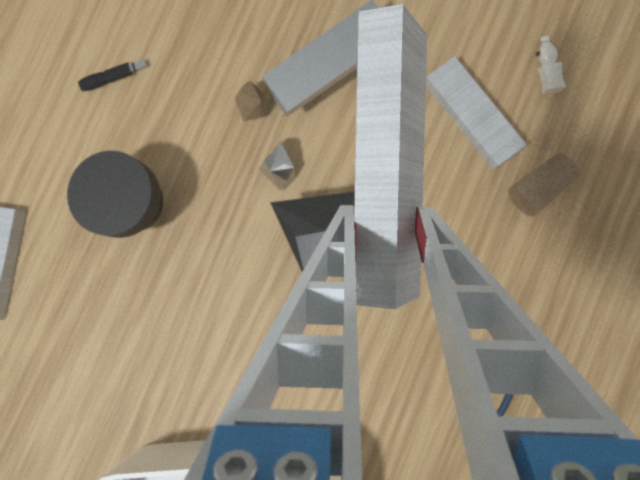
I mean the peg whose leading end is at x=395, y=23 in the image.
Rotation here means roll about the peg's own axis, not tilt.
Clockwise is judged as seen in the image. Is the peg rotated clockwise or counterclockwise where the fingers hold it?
Counterclockwise
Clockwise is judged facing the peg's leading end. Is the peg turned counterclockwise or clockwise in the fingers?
Clockwise
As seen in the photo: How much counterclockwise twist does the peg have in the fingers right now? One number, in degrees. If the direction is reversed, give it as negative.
24
